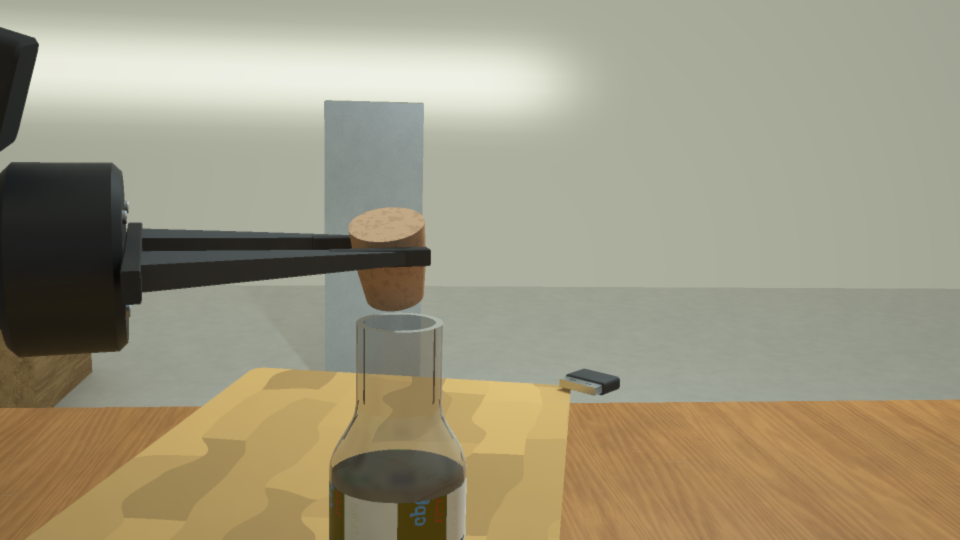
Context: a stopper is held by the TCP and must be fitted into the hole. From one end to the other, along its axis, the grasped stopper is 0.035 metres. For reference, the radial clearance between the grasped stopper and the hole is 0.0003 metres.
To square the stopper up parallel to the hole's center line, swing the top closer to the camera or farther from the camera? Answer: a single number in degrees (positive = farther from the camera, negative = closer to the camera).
+19
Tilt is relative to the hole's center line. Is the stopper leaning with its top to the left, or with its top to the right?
Top to the left
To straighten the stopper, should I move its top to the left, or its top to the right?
Top to the right
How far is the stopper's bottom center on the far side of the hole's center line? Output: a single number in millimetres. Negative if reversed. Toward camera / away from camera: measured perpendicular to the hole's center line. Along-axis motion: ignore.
+10
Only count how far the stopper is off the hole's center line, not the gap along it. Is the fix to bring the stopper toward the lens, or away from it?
Toward the lens, 10 mm.
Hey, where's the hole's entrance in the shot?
(399, 322)
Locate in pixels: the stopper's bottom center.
(395, 296)
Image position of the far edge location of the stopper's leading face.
(394, 281)
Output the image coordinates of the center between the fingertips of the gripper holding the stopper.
(415, 249)
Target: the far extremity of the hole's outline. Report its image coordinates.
(399, 314)
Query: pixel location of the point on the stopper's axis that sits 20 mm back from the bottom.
(390, 255)
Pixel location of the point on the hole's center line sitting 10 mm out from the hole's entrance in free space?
(400, 298)
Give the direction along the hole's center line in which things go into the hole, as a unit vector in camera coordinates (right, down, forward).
[-0.03, 0.98, 0.17]
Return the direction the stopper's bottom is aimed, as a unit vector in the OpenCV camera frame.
[0.06, 0.87, 0.49]
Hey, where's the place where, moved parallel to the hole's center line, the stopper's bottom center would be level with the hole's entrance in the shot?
(394, 316)
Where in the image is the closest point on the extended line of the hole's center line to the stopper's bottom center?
(400, 301)
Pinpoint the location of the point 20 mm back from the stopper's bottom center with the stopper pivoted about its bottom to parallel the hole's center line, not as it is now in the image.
(395, 250)
